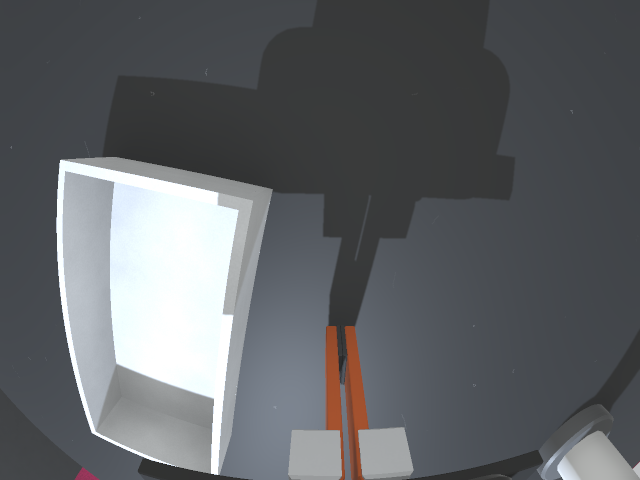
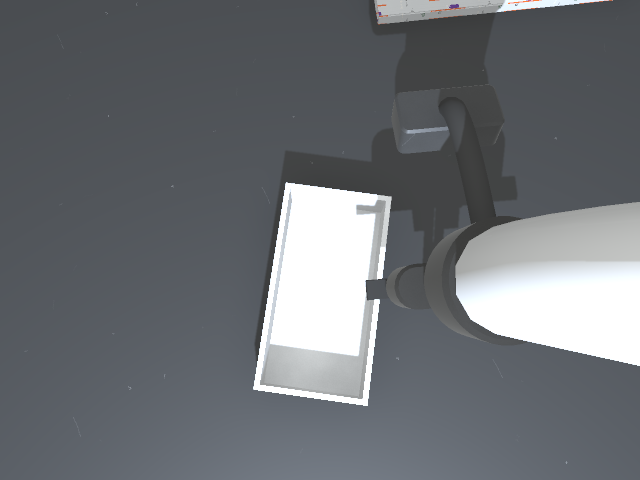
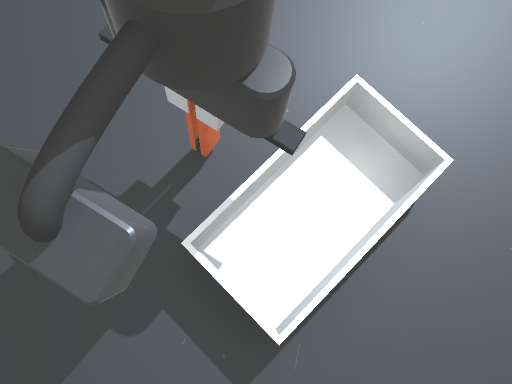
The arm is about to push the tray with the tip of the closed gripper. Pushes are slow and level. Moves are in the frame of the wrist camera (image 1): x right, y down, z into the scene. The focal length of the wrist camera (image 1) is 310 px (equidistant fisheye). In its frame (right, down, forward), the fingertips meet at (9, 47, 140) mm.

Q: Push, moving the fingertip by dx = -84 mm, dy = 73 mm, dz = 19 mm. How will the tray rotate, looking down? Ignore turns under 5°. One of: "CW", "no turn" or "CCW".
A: CW

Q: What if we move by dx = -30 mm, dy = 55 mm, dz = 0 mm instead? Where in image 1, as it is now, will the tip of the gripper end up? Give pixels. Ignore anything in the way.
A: (280, 433)

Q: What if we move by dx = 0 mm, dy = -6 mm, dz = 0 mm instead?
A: (339, 327)

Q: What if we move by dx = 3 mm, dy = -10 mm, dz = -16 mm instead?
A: (348, 329)

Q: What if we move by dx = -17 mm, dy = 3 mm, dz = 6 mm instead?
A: (302, 341)
